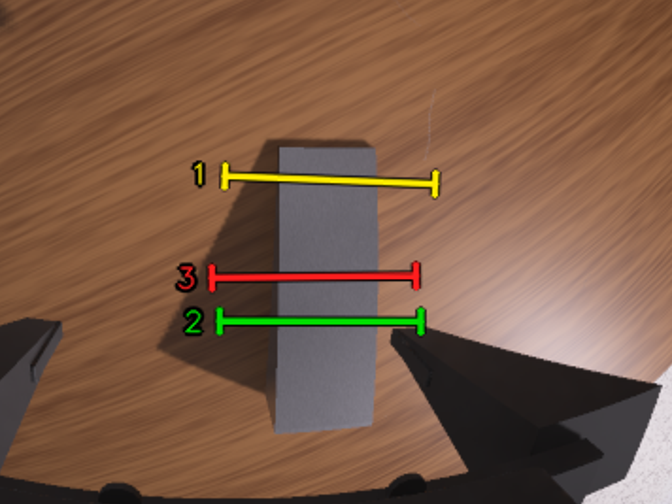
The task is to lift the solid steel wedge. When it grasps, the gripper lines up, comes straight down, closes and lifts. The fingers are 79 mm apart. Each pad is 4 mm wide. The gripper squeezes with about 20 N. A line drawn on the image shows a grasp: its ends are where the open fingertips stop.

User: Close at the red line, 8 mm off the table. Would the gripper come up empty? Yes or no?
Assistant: No
